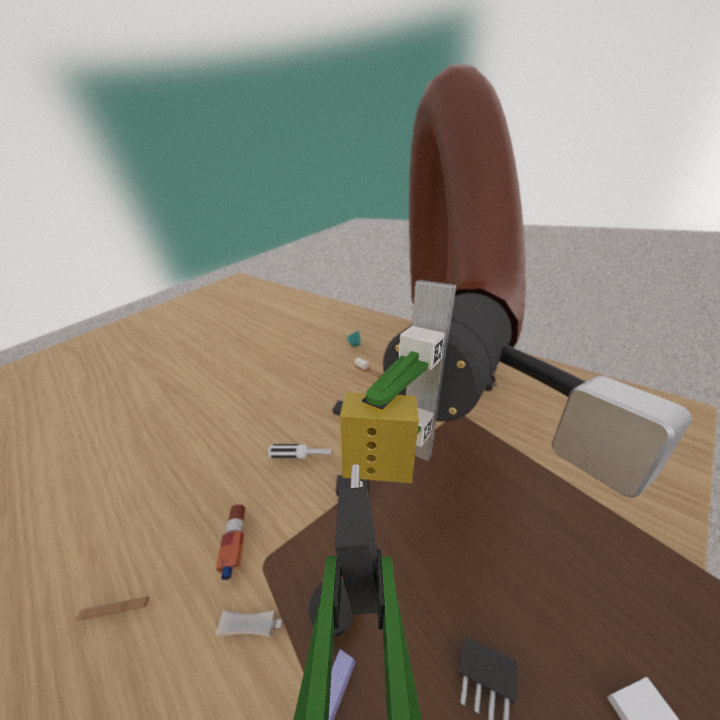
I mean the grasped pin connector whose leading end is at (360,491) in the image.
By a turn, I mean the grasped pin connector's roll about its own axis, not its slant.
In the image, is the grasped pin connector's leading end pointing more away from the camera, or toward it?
Away
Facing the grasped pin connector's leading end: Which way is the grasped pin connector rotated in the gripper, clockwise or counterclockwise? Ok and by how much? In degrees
Clockwise, 8°
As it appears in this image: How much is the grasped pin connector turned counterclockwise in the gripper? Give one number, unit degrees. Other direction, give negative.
8
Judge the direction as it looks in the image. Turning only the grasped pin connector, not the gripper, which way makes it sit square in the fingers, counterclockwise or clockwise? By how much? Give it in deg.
Clockwise, 8°
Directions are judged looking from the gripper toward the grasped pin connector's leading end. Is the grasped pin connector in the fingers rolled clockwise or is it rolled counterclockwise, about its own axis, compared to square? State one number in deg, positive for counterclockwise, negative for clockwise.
8
